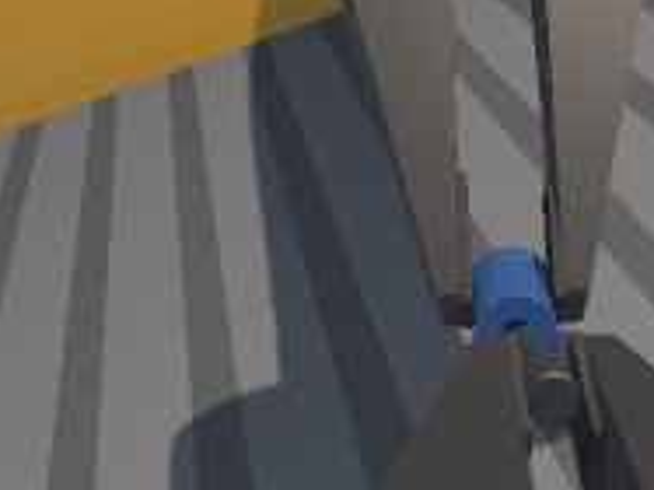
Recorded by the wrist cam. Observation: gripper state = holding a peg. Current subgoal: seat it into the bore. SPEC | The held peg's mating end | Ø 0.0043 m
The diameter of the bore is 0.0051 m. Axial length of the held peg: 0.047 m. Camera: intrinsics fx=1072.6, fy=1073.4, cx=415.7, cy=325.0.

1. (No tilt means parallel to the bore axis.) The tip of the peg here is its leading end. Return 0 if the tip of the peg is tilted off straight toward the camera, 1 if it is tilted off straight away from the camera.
1
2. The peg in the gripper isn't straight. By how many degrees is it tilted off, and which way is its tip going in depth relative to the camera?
11°, tip away from the camera
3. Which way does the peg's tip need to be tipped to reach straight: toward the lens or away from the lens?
Toward the lens, by 11°.
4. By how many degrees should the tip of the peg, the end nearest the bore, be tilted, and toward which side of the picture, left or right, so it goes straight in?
3° to the right
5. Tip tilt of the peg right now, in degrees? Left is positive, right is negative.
+3°
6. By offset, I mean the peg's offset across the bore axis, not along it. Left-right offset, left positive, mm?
-2 mm
